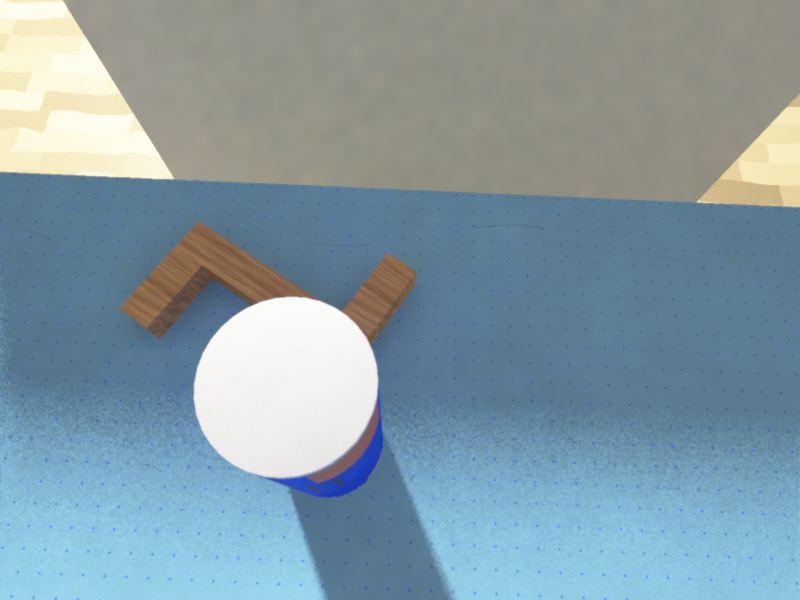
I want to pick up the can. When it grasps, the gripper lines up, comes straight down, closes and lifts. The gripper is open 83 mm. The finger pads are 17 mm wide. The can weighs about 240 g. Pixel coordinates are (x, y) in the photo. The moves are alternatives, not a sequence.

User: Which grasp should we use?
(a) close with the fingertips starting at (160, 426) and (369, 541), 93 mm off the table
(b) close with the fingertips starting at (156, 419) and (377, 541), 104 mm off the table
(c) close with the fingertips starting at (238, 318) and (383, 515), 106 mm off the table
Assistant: (c)

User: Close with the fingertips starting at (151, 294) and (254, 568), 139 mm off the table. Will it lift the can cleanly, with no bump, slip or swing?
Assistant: No.

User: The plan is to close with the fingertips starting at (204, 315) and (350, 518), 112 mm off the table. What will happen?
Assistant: It's held firmly, and lifts cleanly.

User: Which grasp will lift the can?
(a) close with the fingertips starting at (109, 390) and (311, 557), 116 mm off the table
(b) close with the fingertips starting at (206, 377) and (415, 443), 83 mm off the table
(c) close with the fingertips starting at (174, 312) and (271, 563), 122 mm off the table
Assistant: (b)

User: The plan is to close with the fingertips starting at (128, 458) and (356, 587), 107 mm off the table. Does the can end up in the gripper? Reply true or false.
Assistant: false

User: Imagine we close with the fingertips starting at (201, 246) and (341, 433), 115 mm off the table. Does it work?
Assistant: No.
